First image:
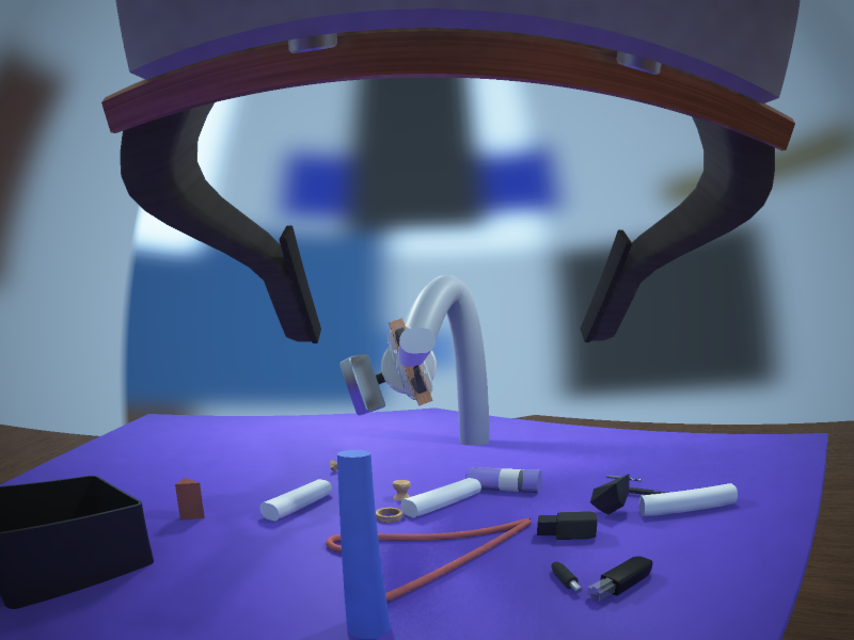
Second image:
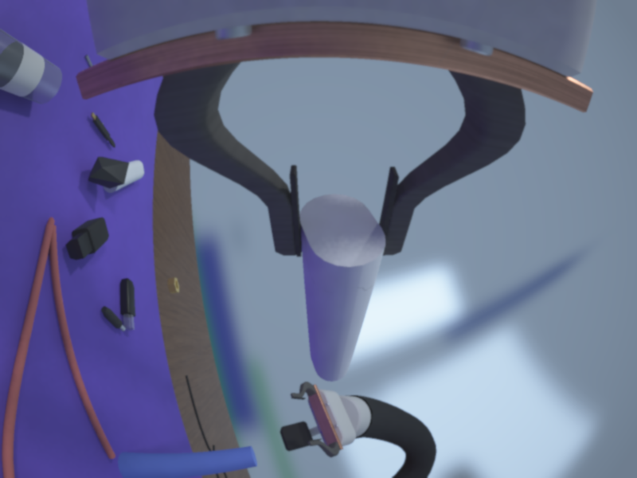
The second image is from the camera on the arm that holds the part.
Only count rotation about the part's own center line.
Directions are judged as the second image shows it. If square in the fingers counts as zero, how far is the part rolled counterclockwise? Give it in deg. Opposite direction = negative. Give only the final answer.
18

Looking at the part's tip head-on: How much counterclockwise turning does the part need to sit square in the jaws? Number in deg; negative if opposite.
18

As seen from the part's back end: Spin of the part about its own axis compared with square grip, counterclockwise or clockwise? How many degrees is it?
18° counterclockwise

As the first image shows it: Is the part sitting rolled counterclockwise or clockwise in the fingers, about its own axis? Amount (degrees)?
18° clockwise
